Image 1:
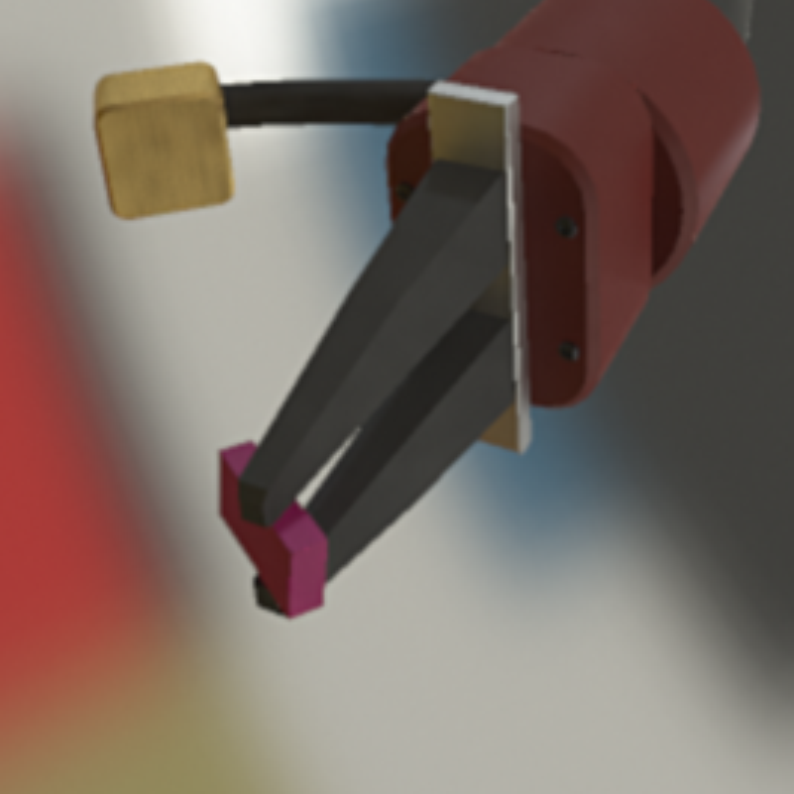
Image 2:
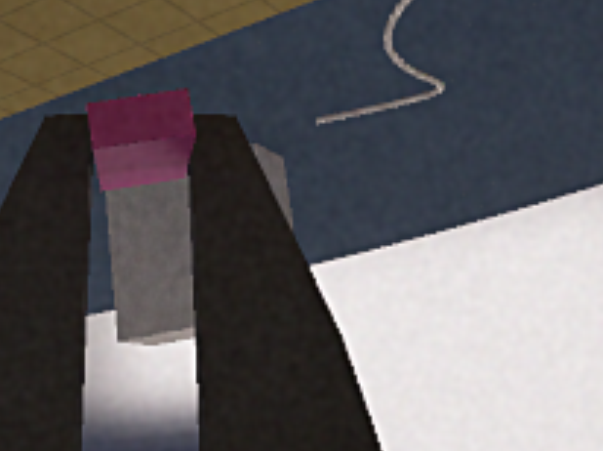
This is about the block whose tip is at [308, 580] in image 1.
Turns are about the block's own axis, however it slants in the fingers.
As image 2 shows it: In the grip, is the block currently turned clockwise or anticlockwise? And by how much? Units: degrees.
Anticlockwise, 9 deg

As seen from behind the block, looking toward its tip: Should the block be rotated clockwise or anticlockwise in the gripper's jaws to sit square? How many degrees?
Clockwise, 9 deg

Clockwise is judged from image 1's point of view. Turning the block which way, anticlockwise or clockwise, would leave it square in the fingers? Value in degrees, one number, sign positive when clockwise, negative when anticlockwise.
-9

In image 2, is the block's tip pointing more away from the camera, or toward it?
Away

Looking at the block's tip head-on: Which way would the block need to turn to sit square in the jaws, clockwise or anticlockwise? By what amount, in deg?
Anticlockwise, 9 deg
